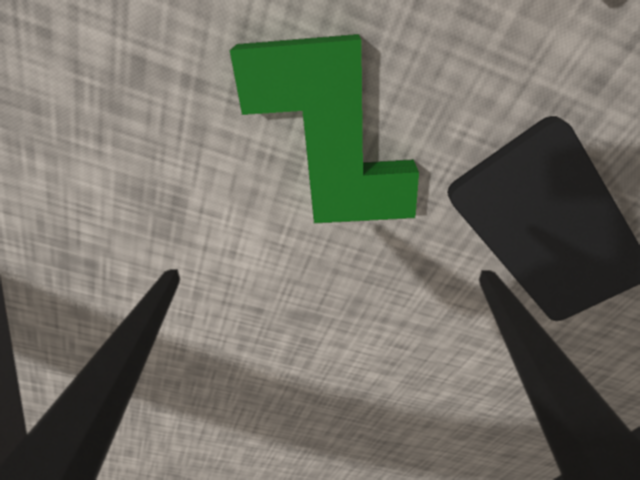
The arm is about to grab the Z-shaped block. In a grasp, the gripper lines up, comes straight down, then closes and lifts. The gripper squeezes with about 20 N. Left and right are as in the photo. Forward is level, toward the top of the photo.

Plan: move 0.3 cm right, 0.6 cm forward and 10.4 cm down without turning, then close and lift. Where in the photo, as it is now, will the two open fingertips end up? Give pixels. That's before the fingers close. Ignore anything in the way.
(247, 127) and (421, 126)

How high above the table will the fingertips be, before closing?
1.0 cm

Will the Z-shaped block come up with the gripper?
Yes

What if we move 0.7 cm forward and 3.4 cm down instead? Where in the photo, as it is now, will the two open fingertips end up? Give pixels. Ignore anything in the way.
(205, 195) and (453, 194)

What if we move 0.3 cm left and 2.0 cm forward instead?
(149, 214) and (486, 213)
